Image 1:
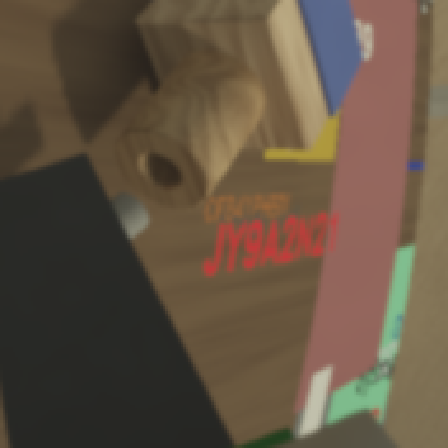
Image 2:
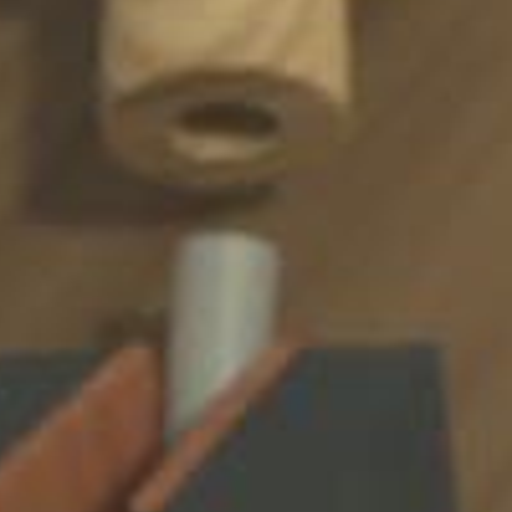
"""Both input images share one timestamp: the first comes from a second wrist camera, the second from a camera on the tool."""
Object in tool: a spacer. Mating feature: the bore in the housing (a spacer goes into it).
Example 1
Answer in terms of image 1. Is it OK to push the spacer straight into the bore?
No. Tilt the spacer's rear end 10° right and 3° to the far side, pivoting on its tip. Then guide it straight in.
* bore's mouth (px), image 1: (160, 171)
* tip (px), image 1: (130, 210)
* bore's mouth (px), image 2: (224, 131)
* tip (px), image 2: (227, 250)
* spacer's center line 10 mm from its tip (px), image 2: (218, 369)
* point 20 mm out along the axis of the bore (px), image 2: (228, 351)
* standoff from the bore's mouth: 11 mm
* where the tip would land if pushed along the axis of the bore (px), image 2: (226, 130)
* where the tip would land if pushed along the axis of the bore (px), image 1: (160, 172)
